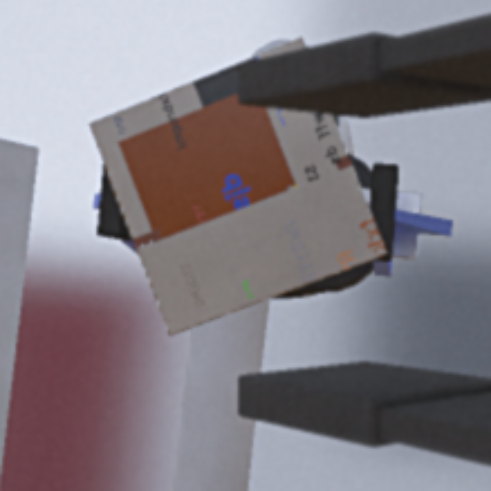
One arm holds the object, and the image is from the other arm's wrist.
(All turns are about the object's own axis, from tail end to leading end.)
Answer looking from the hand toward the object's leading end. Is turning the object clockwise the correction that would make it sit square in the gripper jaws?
no

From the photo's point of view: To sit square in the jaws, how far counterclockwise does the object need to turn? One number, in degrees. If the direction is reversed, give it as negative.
-26
